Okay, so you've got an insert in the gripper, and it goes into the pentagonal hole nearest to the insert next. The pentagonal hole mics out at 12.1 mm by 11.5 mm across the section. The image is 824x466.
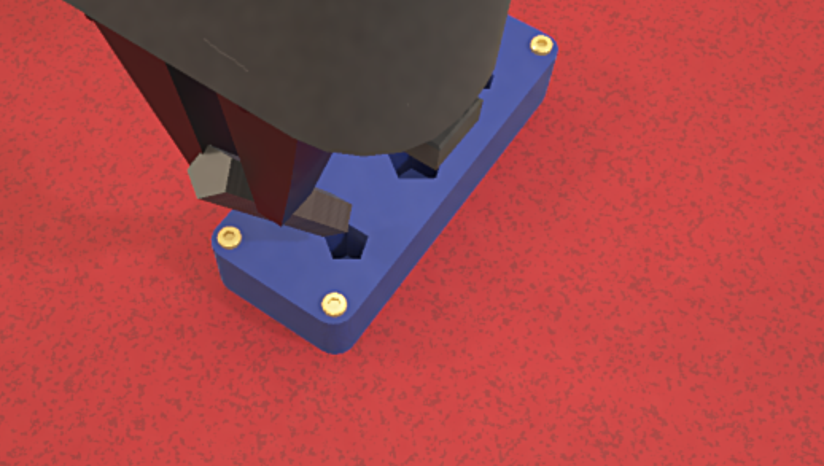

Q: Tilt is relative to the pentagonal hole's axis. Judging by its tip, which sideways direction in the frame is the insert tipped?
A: Right
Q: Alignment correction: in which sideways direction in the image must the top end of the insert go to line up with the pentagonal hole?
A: Right
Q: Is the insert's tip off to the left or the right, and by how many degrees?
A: The right, 28°
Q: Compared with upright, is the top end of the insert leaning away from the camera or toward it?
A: toward
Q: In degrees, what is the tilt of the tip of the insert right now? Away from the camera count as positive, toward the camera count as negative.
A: +20°
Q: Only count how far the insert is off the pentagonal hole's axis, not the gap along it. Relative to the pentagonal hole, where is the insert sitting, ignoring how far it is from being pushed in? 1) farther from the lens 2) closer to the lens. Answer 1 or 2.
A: 1
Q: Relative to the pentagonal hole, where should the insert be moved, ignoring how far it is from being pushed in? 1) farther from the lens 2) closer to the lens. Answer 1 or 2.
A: 2
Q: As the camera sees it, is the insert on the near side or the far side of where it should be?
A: the far side
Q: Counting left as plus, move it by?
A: -3.3 mm
